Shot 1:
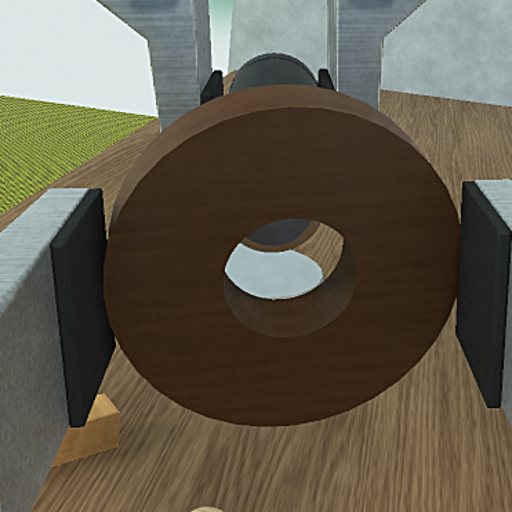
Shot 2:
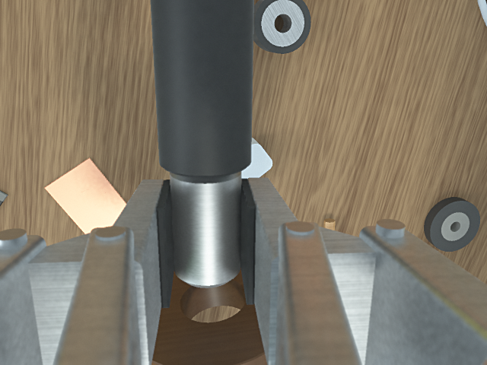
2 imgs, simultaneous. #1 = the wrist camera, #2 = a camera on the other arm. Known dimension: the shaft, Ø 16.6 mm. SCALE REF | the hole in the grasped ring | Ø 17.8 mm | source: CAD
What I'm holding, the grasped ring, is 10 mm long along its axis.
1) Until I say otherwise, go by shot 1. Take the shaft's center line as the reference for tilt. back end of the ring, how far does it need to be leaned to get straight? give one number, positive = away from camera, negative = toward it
-4.3°

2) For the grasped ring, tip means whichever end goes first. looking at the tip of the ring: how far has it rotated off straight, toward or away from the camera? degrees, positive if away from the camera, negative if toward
-4.3°

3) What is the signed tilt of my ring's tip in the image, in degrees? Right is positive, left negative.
-7.1°

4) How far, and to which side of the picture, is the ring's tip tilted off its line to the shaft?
7.1° to the left

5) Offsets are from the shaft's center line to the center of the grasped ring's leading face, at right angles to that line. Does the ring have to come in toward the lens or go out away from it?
in
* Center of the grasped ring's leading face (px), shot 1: (281, 244)
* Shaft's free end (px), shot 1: (272, 207)
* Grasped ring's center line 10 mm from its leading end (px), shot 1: (291, 279)
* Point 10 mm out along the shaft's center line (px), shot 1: (271, 232)
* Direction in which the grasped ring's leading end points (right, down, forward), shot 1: [-0.21, -0.38, 0.90]
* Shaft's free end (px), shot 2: (207, 274)
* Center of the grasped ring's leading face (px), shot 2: (213, 298)
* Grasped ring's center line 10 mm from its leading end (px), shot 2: (218, 327)
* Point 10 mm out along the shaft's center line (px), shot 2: (208, 307)
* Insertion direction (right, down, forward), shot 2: [0.01, -0.94, -0.35]
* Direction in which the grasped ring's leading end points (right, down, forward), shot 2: [-0.10, -0.90, -0.43]
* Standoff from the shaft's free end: 9.0 mm
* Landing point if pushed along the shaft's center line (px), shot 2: (213, 268)
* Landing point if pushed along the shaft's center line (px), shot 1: (281, 221)
